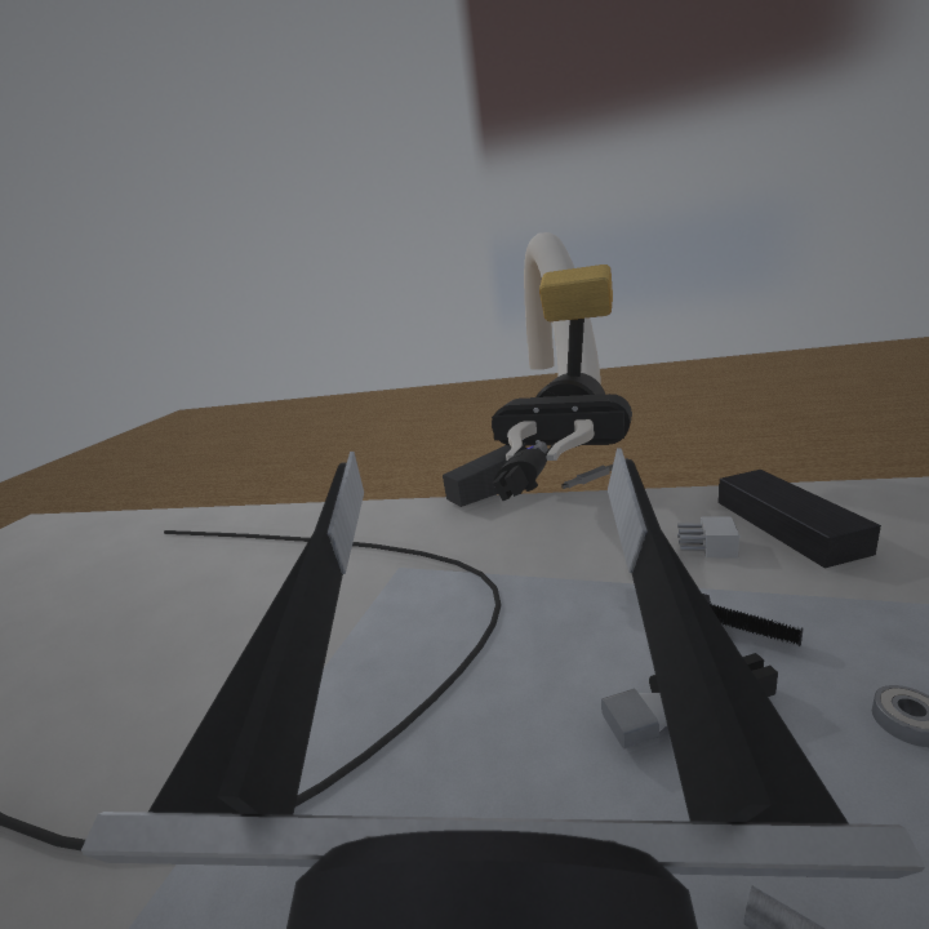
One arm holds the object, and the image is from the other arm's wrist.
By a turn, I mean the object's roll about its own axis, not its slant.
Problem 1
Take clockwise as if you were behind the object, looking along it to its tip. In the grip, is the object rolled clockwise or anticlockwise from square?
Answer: Clockwise

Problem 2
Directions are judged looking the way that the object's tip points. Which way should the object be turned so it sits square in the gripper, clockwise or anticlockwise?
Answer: Anticlockwise

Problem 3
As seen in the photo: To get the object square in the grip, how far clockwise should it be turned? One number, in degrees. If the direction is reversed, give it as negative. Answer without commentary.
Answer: 24
